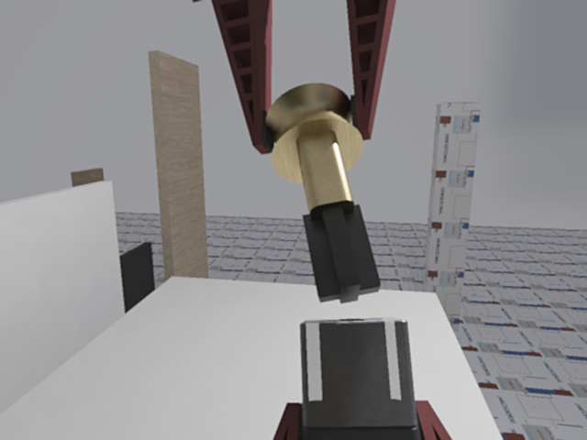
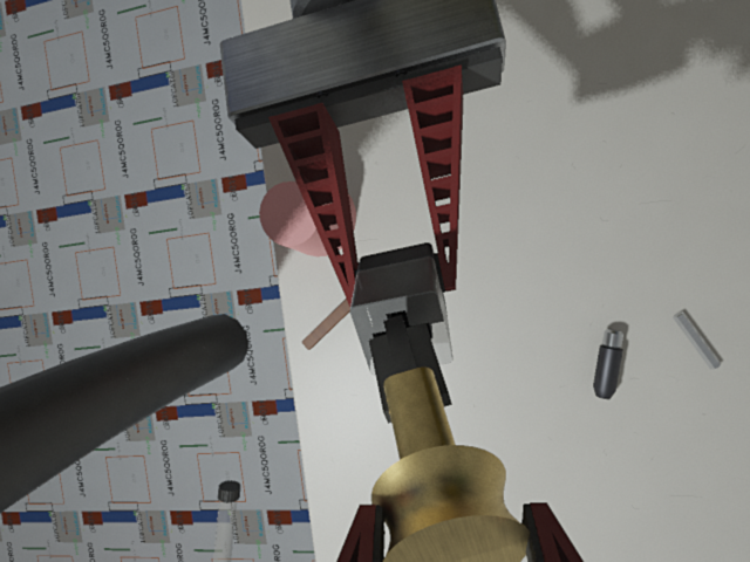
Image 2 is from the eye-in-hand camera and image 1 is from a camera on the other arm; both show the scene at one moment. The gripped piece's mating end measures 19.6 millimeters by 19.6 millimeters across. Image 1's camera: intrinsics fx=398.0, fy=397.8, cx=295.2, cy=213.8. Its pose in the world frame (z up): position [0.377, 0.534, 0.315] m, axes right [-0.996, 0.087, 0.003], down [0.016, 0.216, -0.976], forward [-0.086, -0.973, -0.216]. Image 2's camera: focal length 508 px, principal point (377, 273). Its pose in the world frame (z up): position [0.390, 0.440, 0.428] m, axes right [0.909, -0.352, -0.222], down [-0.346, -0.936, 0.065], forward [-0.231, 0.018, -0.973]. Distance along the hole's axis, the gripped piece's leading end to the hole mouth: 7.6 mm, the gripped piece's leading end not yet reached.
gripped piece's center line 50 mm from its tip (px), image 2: (436, 476)
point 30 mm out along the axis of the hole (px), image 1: (344, 227)
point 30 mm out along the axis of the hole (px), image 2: (401, 394)
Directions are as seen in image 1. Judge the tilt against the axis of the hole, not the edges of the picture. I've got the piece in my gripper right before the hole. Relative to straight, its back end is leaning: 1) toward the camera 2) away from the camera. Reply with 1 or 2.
2
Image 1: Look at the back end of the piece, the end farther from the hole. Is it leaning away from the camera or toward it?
Away
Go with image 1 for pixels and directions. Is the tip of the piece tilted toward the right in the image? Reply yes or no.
yes
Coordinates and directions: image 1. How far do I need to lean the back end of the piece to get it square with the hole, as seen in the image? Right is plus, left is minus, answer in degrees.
9.1°
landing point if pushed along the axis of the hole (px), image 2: (399, 324)
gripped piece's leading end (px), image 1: (349, 295)
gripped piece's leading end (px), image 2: (399, 336)
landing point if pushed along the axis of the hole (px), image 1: (351, 320)
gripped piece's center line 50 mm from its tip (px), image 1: (319, 163)
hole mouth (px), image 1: (350, 319)
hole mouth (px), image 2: (402, 336)
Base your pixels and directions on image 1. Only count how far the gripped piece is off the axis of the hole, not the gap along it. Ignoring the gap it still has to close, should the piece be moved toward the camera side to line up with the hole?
No
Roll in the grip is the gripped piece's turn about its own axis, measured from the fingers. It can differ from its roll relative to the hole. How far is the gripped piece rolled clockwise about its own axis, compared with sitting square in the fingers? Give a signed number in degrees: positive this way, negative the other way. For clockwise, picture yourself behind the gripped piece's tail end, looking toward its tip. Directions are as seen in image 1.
-9.8
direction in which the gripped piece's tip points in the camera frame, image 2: [-0.16, -0.62, 0.77]
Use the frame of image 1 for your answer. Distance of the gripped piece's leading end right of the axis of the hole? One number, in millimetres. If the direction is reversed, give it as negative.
0
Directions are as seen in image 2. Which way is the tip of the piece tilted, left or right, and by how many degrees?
Left, 11.7 degrees
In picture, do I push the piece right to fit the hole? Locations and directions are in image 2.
Yes
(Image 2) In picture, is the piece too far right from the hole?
No
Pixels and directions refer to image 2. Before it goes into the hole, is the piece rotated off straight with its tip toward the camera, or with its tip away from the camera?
It's rotated with its tip toward the camera.
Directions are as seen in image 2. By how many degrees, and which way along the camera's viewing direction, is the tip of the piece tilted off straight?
11.3° toward the camera
